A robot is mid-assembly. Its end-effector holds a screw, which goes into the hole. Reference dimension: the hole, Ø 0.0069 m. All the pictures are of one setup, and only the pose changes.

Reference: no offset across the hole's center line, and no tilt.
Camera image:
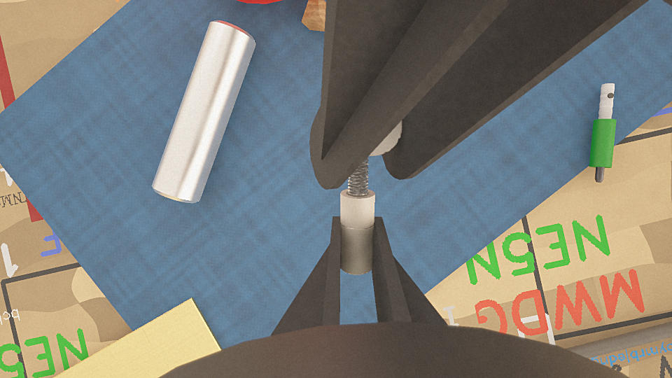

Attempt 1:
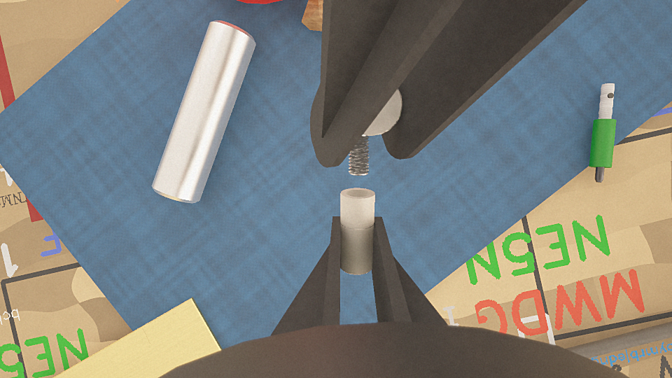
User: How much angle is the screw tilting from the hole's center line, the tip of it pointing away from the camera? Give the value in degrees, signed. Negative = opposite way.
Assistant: -1
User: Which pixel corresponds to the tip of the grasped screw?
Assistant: (358, 173)

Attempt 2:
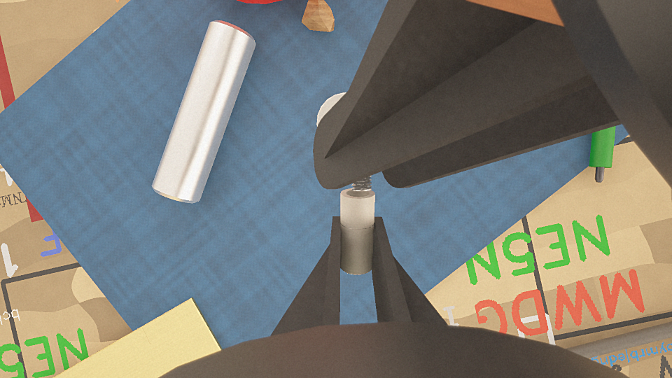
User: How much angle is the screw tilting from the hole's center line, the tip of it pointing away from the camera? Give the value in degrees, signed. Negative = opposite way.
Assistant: -8
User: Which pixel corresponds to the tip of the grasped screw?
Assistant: (362, 189)
